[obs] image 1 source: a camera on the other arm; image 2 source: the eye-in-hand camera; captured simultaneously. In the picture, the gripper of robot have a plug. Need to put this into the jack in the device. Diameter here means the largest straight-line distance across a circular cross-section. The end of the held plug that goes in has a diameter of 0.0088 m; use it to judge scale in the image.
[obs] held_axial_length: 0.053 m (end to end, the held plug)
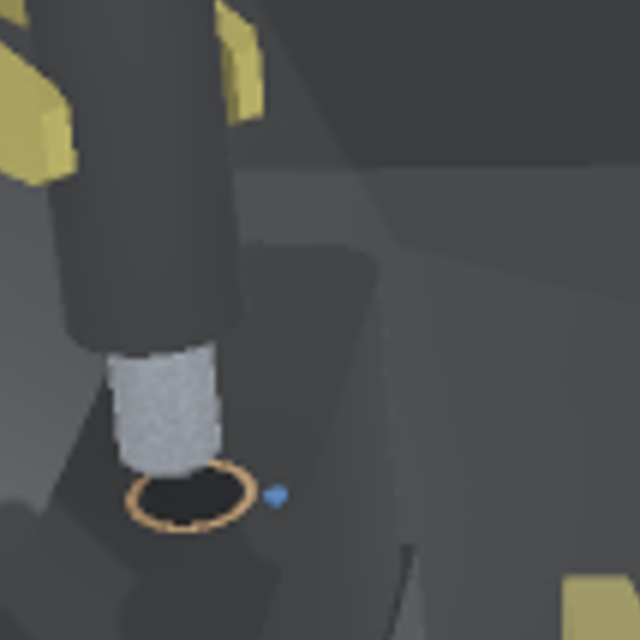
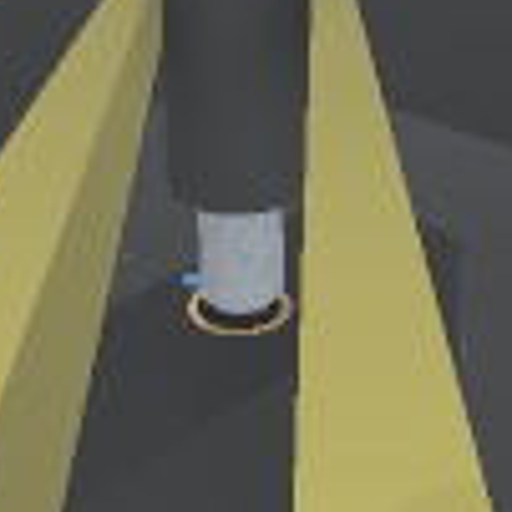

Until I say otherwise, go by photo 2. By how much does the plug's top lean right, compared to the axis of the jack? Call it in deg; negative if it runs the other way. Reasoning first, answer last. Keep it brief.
Tip at (241, 297)
30 mm back along its center line: (238, 31)
If it were straight, that would be at (245, 24)
The difference has a component of 6.2 px left
At about 9.7 px/mm, that's 6.2 / 9.7 = 0.6 mm
Its top leans asin(0.6 / 30) = 1° that way, so its tip points right
So: -1

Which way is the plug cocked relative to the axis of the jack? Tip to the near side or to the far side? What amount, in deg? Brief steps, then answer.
If it were straight, the plug would be seen about 60° from end-on
It's seen about 57° from end-on
Its top leans 60 - 57 = 3° to the near side, so its tip points to the far side
So: 3° to the far side
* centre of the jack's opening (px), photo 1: (191, 495)
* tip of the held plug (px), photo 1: (172, 461)
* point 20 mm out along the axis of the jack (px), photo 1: (170, 291)
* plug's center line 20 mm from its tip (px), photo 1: (148, 250)
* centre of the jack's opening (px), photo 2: (239, 306)
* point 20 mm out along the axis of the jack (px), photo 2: (242, 128)
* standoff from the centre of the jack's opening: 2.3 mm
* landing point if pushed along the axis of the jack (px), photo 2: (241, 318)
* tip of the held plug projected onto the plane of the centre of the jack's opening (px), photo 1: (174, 484)

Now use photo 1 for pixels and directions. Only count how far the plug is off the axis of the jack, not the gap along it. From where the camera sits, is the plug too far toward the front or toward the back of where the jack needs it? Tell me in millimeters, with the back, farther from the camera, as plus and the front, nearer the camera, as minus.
+2.0 mm

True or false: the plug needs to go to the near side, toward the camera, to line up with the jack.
True

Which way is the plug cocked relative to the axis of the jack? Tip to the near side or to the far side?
near side
